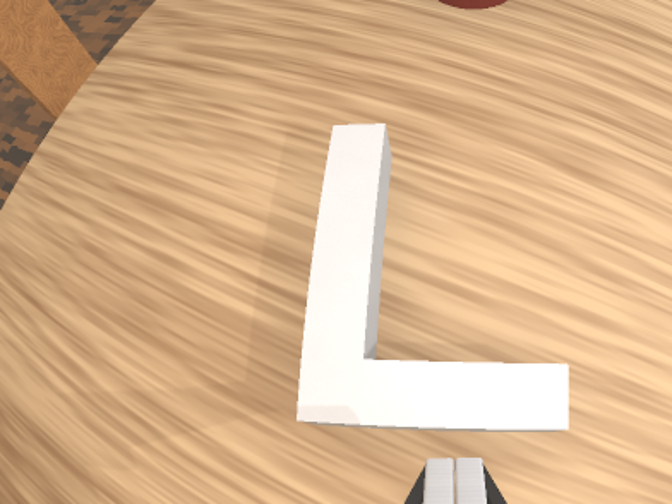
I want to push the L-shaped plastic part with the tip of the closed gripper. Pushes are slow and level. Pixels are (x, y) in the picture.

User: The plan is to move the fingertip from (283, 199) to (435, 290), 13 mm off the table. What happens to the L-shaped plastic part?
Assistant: It slides, and turns clockwise by about 25° (seen from above).
